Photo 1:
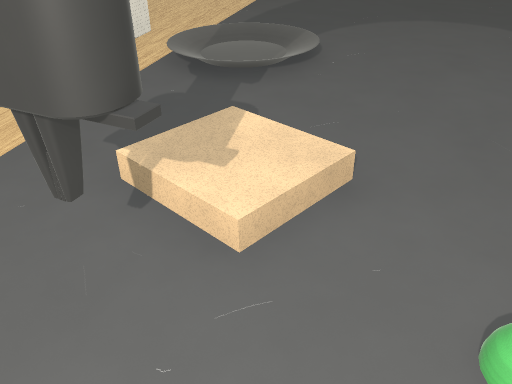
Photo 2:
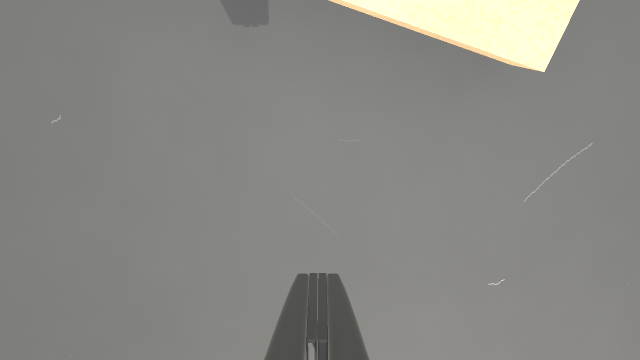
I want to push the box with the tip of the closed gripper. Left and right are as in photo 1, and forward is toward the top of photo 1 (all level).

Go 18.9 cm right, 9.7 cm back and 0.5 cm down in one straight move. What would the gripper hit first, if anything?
Nothing
